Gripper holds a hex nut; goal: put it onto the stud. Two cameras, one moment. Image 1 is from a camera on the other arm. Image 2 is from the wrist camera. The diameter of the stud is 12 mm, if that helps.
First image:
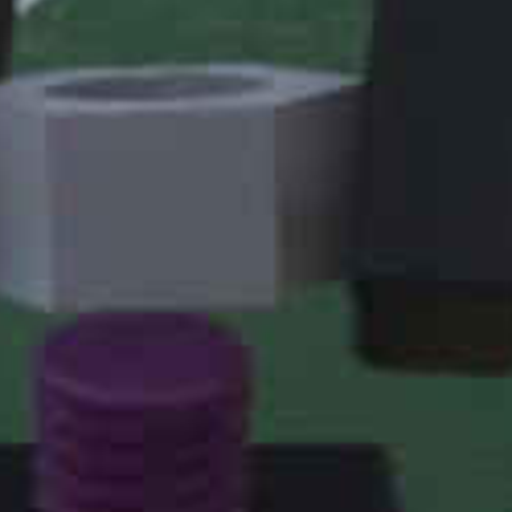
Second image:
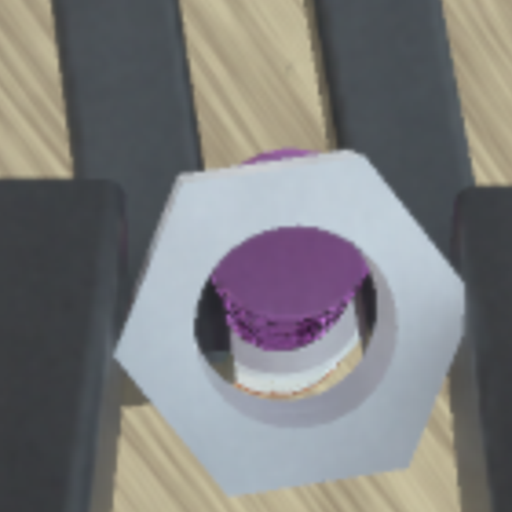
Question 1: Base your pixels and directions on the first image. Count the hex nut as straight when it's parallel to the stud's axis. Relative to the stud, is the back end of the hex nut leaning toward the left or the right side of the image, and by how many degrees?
Toward the left side, 2 degrees
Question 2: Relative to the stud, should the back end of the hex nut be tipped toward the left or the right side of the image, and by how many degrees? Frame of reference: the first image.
Toward the right side, 2 degrees
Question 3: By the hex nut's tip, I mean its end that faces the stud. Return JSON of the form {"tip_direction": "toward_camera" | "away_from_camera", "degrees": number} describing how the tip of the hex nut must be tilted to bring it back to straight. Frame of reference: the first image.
{"tip_direction": "away_from_camera", "degrees": 11}
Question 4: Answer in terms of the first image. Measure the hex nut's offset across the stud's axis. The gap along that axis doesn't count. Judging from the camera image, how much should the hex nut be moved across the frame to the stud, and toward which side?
1.0 mm toward the left
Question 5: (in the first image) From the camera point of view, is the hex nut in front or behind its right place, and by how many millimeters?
Behind, 5.0 mm
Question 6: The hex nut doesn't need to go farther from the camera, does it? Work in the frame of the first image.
No, it doesn't.
